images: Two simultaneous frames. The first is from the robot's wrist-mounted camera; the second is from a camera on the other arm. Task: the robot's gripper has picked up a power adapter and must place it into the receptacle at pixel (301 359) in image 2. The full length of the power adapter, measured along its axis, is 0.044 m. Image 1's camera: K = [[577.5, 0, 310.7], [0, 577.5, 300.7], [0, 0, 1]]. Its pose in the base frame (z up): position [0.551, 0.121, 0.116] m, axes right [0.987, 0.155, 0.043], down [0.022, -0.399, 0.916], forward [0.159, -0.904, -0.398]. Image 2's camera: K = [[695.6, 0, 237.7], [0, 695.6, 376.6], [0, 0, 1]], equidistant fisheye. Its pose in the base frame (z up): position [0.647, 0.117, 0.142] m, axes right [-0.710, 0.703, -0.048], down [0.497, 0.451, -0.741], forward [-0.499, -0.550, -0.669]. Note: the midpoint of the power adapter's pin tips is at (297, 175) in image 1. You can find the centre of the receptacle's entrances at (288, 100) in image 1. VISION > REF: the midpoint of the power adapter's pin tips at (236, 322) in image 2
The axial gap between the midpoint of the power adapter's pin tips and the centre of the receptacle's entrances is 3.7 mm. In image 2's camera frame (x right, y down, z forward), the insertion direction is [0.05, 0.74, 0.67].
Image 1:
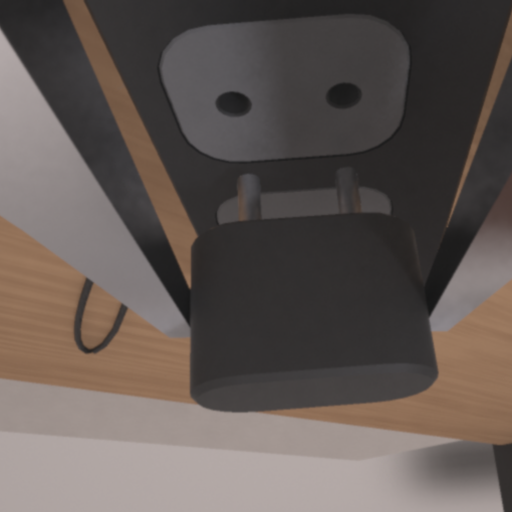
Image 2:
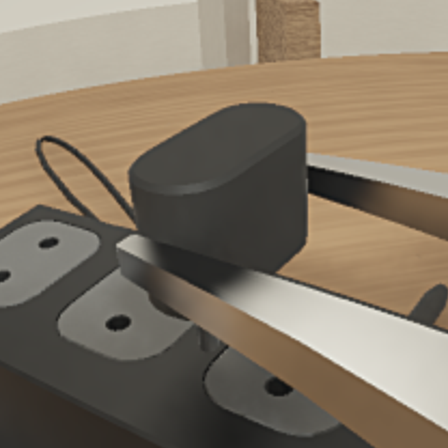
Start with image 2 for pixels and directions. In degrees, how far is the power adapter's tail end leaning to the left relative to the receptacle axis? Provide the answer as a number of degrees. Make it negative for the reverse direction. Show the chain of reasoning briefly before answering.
Tip at (236, 322)
30 mm back along its center line: (226, 203)
If it were straight, that would be at (228, 200)
The difference has a component of 1.7 px to the left
At about 5.17 px/mm, that's 1.7 / 5.17 = 0.3 mm
Its tail end leans asin(0.3 / 30) = 1° that way, so its tip points to the right
=> 1
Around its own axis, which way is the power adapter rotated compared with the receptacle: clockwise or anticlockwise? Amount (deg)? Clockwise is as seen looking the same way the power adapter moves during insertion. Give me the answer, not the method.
3° clockwise
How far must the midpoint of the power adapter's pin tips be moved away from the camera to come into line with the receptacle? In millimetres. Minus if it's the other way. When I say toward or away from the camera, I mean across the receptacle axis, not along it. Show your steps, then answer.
Image 2: tip at (236, 322), receptacle at (301, 359)
Image 1: tip at (297, 175), receptacle at (288, 100)
Let g be the gap along the axis, d the offset away from image 2's camera, and s the offset to the right in image 2
s ≈ -14.0 mm
In image 2 it looks 7.9 mm out along the axis: 0.76 g + 0.65 d + 0.04 s = 7.9
In image 1 it looks 1.2 mm across the axis (right is positive): -0.81 d - 0.59 s = 1.2
Solving: g = 3.7 mm, d = 8.7 mm
=> -8.7
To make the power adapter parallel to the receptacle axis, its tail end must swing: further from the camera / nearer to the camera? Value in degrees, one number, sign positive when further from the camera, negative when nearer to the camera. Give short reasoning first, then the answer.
If it were straight, the power adapter would be seen about 52° from end-on
It's seen about 51° from end-on
Its tail end leans 52 - 51 = 1° nearer to the camera, so its tip points further from the camera
=> 1
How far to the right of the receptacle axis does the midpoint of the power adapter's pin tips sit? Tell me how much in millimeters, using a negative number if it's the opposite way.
-14.0
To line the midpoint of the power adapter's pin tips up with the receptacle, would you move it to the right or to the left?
Right
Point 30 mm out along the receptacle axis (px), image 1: (294, 254)
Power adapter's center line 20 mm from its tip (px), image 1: (304, 265)
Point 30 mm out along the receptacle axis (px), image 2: (303, 237)
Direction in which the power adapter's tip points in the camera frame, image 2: [0.06, 0.72, 0.69]
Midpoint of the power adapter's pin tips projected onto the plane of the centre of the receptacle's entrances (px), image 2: (236, 335)
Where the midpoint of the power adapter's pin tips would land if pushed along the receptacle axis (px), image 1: (296, 159)
